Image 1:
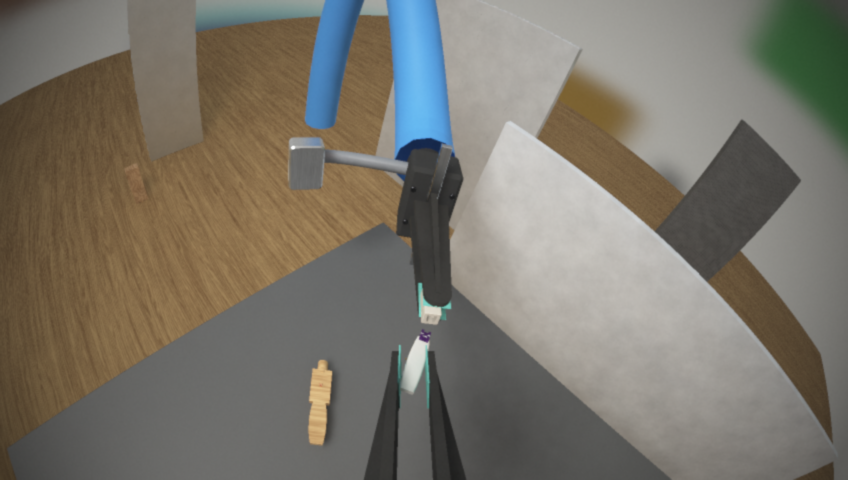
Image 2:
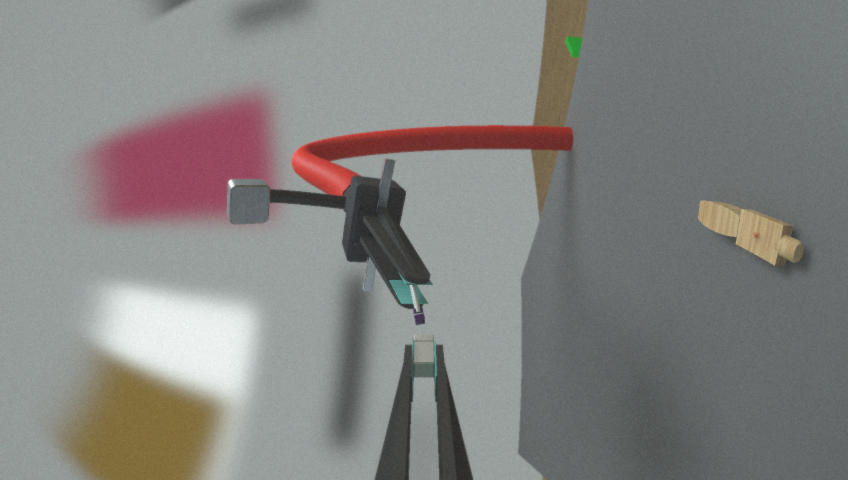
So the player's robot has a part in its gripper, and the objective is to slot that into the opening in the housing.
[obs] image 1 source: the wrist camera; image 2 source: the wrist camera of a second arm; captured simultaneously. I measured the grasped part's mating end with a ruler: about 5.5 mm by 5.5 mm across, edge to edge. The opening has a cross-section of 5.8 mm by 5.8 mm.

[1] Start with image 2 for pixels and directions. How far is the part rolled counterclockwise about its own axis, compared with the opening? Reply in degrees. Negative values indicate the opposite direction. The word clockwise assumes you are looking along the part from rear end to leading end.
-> -4
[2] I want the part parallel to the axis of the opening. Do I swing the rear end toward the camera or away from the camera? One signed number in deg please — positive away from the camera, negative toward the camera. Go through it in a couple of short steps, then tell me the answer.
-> Leading end at (420, 321)
20 mm back along its center line: (414, 296)
If it were straight, that would be at (420, 303)
The difference has a component of 7.9 px toward the camera
At about 1.42 px/mm, that's 7.9 / 1.42 = 5.6 mm
Its rear end leans asin(5.6 / 20) = 16° that way, so its leading end points away from the camera
Answer: +16
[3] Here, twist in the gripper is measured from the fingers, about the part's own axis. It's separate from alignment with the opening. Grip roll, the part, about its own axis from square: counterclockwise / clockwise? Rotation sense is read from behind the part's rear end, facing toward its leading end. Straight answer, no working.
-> clockwise
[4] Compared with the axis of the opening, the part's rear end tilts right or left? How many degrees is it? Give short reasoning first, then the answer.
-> Leading end at (420, 321)
20 mm back along its center line: (414, 296)
If it were straight, that would be at (420, 303)
The difference has a component of 5.8 px left
At about 1.64 px/mm, that's 5.8 / 1.64 = 3.5 mm
Its rear end leans asin(3.5 / 20) = 10° that way, so its leading end points right
Answer: 10° left
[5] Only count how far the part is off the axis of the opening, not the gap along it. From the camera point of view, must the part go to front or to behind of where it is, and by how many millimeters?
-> To behind, 4.5 mm
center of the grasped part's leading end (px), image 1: (425, 333)
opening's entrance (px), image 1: (431, 319)
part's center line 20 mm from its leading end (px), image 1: (417, 357)
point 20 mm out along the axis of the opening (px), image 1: (432, 346)
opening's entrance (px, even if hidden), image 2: (424, 341)
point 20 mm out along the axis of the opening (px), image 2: (424, 321)
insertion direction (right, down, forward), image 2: [0.00, 0.34, -0.94]
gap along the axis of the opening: 13.0 mm
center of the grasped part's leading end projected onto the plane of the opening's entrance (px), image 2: (420, 334)
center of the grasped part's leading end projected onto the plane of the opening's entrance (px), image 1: (424, 316)
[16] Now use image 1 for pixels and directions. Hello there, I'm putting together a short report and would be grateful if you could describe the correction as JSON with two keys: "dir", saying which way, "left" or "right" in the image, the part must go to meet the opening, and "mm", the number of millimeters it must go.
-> {"dir": "right", "mm": 3.8}
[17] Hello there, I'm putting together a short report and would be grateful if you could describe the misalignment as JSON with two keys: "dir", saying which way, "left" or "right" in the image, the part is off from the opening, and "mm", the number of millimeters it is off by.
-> {"dir": "left", "mm": 3.8}
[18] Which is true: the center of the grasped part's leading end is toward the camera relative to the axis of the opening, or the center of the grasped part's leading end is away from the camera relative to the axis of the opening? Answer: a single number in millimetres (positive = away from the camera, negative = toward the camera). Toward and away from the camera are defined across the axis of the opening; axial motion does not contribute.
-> -3.1
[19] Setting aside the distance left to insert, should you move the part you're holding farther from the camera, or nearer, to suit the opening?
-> Farther
